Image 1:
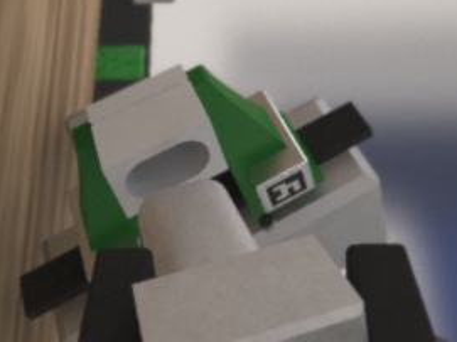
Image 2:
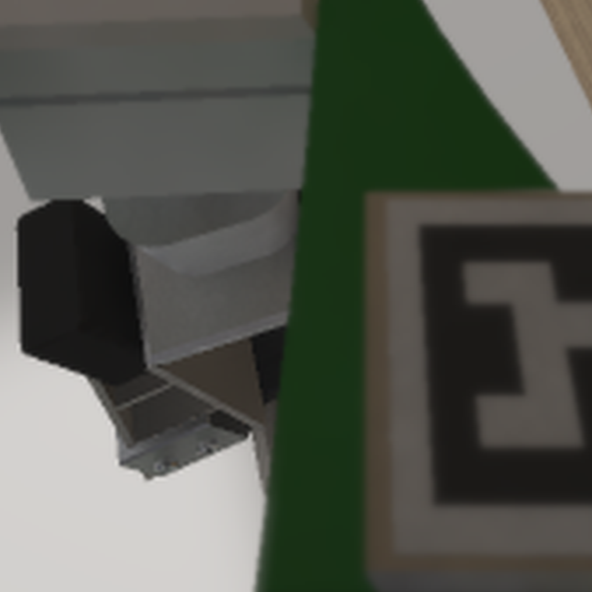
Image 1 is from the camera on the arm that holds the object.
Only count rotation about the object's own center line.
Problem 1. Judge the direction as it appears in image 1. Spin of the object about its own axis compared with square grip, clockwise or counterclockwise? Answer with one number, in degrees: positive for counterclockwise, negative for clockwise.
5
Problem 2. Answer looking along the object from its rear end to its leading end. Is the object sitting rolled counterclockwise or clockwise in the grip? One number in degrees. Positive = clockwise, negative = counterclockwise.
-5
